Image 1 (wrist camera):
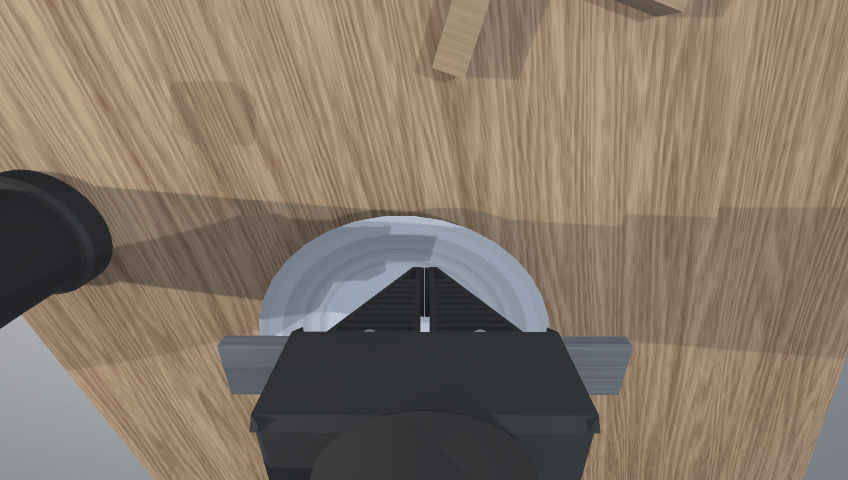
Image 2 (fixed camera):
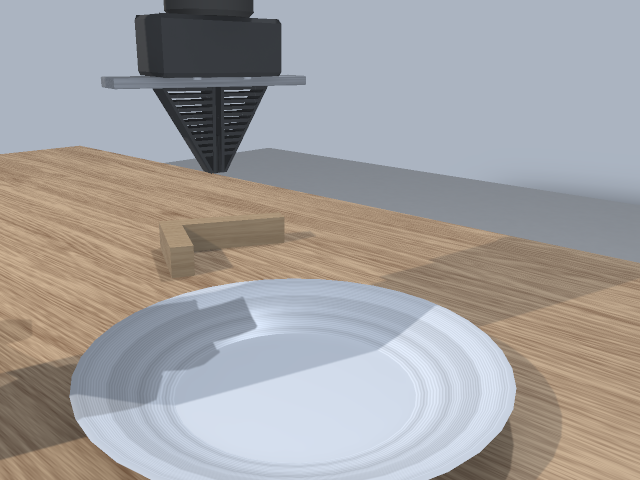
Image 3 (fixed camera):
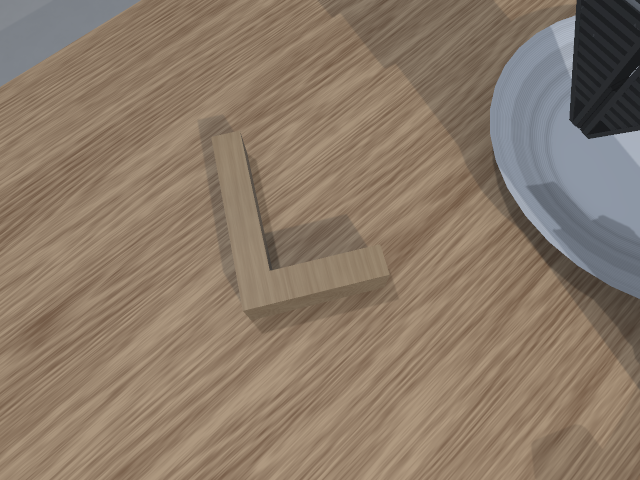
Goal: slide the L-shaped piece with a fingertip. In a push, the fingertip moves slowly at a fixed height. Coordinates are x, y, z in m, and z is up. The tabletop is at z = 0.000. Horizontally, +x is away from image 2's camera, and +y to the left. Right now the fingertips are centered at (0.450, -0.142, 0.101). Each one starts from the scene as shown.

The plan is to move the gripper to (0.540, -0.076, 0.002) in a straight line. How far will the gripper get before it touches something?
About 0.114 m

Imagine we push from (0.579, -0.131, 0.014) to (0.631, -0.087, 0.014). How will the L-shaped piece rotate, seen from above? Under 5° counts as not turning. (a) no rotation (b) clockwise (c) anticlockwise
c

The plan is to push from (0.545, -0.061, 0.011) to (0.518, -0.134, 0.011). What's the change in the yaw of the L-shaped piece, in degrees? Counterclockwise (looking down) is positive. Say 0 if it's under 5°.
35

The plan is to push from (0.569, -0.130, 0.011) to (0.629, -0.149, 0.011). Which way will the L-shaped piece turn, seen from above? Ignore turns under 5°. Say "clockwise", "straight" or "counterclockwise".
counterclockwise

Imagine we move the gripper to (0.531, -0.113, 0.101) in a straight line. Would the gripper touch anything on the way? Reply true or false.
false
